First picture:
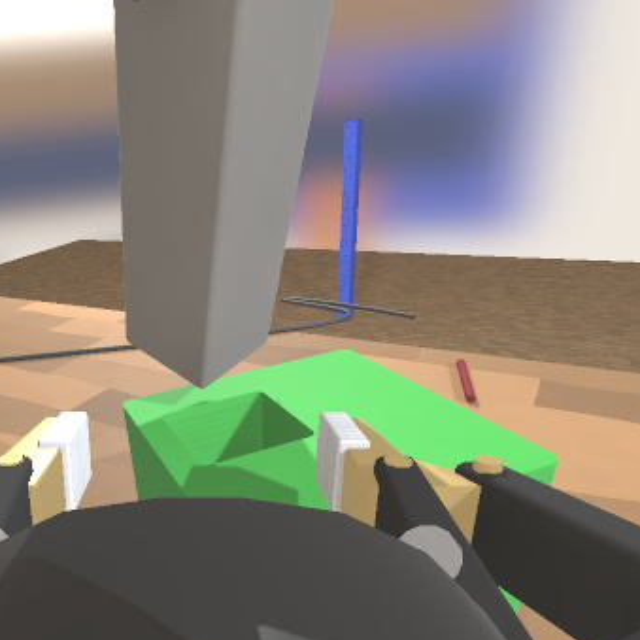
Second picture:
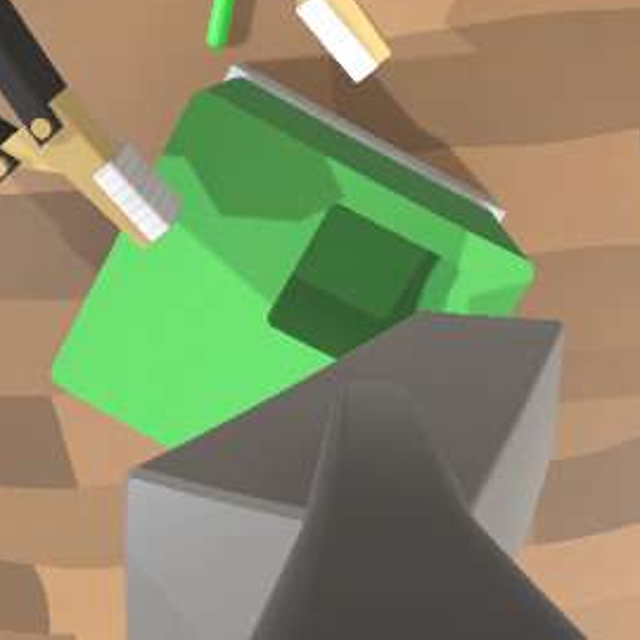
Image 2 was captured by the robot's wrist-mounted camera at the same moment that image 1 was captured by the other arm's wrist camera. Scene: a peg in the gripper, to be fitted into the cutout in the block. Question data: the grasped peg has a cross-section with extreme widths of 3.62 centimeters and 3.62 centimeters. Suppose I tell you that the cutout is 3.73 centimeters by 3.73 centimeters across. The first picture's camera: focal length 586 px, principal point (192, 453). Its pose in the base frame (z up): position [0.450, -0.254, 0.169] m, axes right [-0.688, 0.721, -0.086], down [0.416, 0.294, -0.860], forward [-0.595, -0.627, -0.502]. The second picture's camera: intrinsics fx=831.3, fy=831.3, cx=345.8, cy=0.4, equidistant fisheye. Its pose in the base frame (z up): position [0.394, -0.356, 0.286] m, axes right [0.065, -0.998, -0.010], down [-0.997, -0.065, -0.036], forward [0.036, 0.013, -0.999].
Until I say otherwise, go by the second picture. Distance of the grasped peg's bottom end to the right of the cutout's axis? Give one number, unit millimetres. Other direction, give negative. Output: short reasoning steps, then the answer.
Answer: Tip at (484, 386), cutout at (363, 296)
Gap along the axis ≈ 16.4 mm
Pushed straight in, it lands at (474, 361)
Its miss has a component of 95.7 px right
Scale that way ≈ 3.92 px/mm
Offset = 95.7 / 3.92 = 24.4 mm
Answer: +24.4
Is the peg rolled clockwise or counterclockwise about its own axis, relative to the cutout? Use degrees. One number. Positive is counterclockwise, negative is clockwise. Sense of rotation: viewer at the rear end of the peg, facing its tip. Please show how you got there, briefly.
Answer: Across its tip, its midline runs from (415, 379) to (554, 392)
Matched to the cutout, that would run from (425, 350) to (543, 421)
So it's rolled about 27° counterclockwise
Answer: +27
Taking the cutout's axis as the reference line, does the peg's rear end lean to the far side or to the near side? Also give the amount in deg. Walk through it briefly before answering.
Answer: Tip at (484, 386)
30 mm back along its center line: (458, 420)
If it were straight, that would be at (504, 443)
The difference has a component of 28.2 px to the near side
At about 4.04 px/mm, that's 28.2 / 4.04 = 7.0 mm
Its rear end leans asin(7.0 / 30) = 13° that way, so its tip points to the far side
Answer: 13 deg to the near side
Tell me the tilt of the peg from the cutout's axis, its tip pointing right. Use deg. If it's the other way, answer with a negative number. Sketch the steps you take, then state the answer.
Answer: Tip at (484, 386)
30 mm back along its center line: (458, 420)
If it were straight, that would be at (504, 443)
The difference has a component of 40.2 px left
At about 4.84 px/mm, that's 40.2 / 4.84 = 8.3 mm
Its rear end leans asin(8.3 / 30) = 16° that way, so its tip points right
Answer: +16
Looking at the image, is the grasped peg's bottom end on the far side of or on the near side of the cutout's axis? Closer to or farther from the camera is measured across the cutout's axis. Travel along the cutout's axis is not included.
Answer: Far side
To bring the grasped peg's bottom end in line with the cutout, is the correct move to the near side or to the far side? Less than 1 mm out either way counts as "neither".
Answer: Near side
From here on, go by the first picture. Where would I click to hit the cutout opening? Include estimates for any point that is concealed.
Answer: (234, 424)
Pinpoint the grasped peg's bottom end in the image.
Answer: (197, 341)
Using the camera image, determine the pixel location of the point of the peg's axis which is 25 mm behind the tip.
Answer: (202, 279)
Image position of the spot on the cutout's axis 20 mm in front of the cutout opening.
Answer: (231, 364)
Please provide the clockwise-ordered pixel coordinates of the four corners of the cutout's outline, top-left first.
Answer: (159, 415), (260, 390), (317, 434), (201, 467)
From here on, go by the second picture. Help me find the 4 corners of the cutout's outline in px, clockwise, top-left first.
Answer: (333, 200), (463, 267), (391, 386), (263, 322)
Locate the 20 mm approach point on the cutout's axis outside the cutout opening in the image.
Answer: (363, 323)
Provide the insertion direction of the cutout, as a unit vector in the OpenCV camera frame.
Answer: [0.01, 0.04, 1.00]
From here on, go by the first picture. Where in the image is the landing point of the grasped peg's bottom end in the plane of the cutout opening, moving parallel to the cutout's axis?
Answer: (200, 384)
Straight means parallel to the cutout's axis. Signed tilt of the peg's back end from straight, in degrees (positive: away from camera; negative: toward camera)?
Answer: -20°
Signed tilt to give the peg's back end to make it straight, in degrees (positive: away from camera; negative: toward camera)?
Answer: +20°
